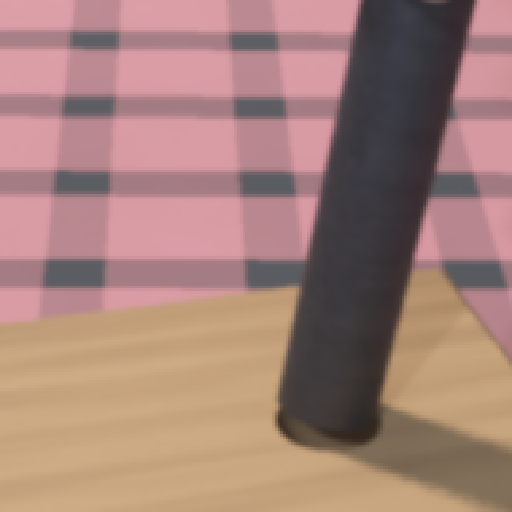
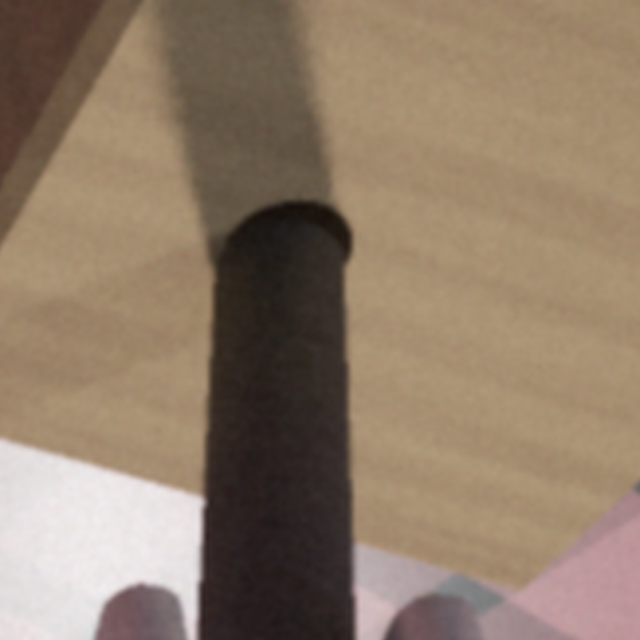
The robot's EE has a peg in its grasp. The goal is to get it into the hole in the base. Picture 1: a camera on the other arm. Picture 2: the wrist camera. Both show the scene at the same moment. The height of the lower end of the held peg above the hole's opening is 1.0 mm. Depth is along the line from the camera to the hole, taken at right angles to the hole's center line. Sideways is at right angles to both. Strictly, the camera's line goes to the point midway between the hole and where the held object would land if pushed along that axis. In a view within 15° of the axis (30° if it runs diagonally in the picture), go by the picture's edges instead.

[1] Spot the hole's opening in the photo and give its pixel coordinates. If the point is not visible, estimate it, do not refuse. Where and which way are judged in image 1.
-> x=328, y=421
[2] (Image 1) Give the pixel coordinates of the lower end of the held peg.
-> x=326, y=406
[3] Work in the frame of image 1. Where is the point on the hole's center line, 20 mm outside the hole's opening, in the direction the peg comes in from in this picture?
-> x=338, y=221
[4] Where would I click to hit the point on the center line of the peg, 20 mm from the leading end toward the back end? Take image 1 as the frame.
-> x=373, y=200
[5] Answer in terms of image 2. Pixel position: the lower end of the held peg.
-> x=278, y=272
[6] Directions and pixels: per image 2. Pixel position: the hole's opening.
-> x=285, y=254
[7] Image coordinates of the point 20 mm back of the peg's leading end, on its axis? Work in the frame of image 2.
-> x=276, y=450
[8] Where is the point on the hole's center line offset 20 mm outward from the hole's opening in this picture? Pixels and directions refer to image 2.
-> x=339, y=439
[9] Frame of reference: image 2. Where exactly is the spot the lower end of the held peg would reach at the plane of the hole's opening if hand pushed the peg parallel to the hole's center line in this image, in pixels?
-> x=276, y=263
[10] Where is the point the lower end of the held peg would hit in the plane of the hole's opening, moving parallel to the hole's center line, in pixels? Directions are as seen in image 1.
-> x=326, y=415
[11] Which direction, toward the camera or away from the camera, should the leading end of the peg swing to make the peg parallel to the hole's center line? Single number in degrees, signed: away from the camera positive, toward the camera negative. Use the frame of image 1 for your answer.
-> 6
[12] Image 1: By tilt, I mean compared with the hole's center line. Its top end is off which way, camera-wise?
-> Away from the camera.
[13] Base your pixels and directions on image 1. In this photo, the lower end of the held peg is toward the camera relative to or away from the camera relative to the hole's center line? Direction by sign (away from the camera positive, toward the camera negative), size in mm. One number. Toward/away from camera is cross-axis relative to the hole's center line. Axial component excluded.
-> 1.0
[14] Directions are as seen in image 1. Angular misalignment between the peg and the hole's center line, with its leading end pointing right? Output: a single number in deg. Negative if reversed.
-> -9
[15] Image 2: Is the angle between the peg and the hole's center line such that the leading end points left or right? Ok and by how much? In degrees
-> 9° right
